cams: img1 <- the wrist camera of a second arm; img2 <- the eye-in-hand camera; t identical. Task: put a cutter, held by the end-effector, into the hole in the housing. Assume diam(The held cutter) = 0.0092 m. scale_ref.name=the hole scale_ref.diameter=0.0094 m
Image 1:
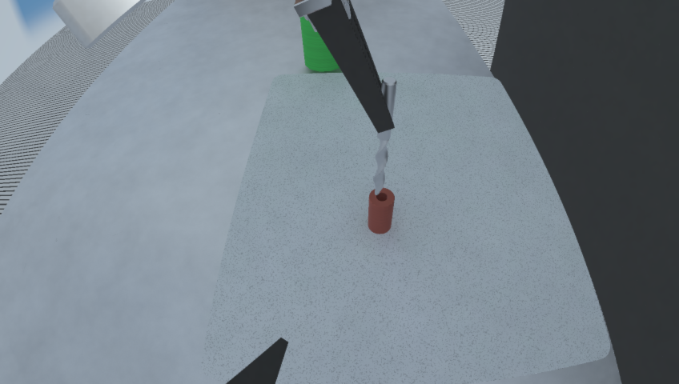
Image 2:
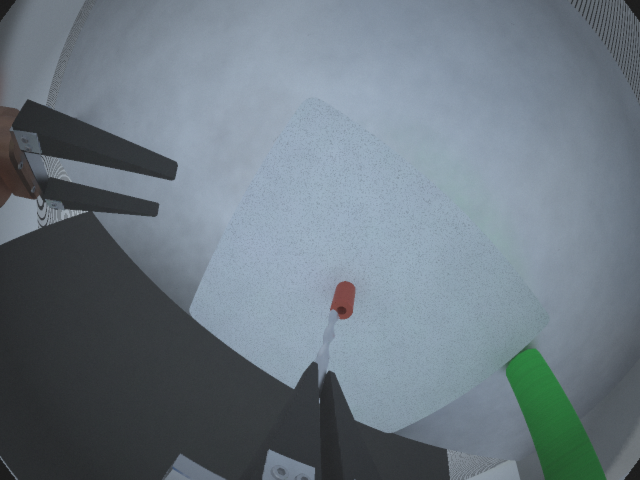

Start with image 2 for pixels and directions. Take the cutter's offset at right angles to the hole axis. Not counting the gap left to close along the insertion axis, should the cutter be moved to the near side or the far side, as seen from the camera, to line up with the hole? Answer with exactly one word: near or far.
far

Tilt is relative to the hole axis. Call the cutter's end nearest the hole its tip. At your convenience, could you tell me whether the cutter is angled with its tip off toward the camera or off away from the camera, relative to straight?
Toward

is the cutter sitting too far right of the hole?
no

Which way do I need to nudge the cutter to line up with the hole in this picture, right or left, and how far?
Right, 5.0 mm

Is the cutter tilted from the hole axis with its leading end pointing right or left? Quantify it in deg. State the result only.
0 degrees
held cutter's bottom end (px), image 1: [377, 190]
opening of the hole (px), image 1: [381, 196]
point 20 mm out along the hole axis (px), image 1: [383, 180]
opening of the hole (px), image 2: [341, 310]
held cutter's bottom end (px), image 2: [335, 313]
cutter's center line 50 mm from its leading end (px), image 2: [323, 355]
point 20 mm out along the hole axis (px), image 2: [338, 323]
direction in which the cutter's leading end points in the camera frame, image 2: [0.20, -0.34, 0.92]
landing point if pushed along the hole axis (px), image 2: [337, 302]
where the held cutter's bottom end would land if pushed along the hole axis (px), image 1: [376, 204]

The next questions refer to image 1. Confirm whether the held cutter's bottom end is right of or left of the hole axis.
left

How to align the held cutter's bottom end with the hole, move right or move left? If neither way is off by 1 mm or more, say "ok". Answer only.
right
